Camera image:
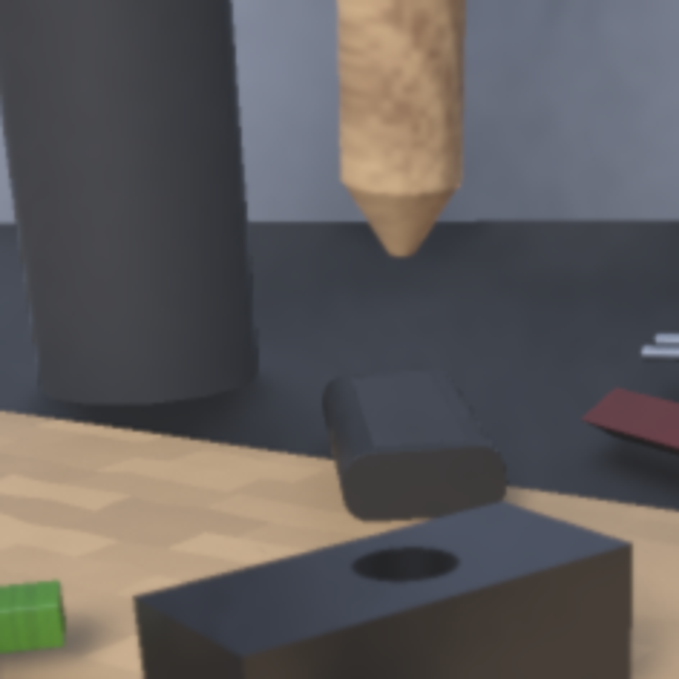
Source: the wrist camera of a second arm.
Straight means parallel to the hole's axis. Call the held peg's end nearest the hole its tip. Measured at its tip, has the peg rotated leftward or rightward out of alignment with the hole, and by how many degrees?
Leftward, 2.6°
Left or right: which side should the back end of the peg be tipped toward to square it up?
Left
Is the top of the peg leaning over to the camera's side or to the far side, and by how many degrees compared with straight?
To the camera's side, 8.2 degrees.
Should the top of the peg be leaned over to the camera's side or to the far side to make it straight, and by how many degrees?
To the far side, 8.2 degrees.
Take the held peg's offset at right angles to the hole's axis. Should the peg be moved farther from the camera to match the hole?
Yes
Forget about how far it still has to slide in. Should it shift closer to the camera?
No
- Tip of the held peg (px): [401, 252]
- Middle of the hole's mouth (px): [405, 564]
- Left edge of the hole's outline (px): [351, 566]
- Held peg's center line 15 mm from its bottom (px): [401, 129]
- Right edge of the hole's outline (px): [460, 561]
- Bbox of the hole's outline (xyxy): [351, 547, 460, 582]
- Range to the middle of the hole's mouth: 22.8 cm
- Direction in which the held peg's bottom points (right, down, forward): [-0.01, 0.85, 0.52]
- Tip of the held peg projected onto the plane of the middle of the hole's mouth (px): [417, 590]
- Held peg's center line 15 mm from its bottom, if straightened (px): [396, 127]
